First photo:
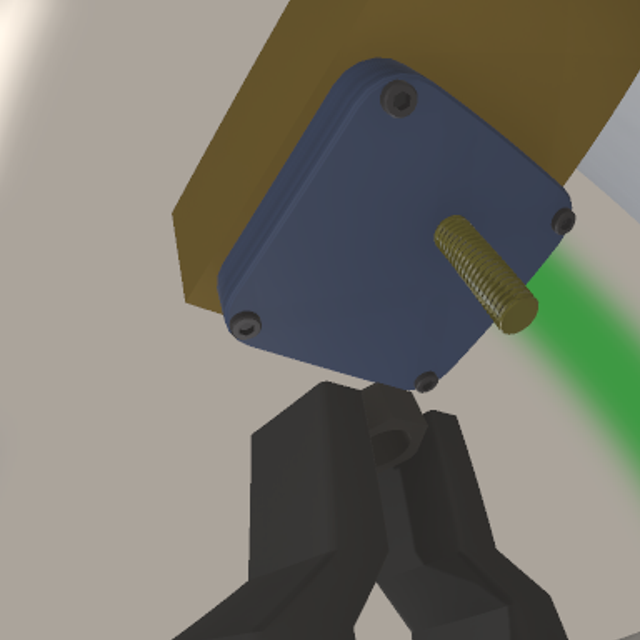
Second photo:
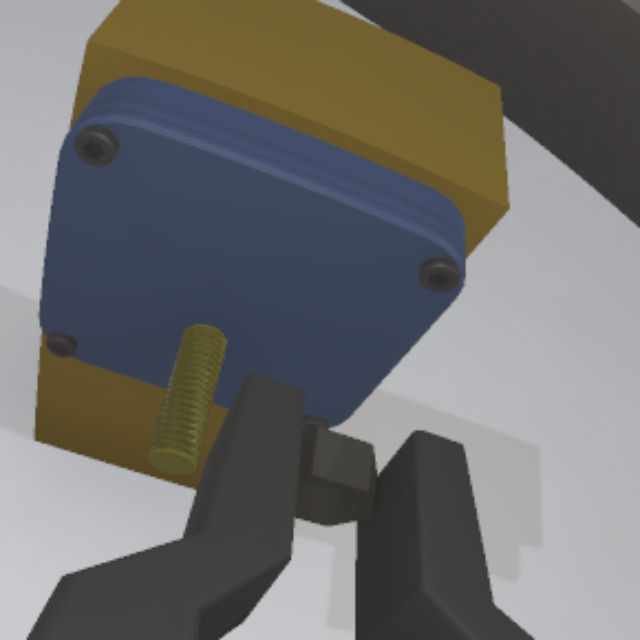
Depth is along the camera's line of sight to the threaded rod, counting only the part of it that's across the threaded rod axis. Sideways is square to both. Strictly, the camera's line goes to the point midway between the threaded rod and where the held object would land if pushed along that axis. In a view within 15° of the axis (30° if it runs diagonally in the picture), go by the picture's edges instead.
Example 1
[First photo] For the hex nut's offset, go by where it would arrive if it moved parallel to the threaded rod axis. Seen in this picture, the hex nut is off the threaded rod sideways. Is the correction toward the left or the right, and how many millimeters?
Toward the right, 28.1 mm
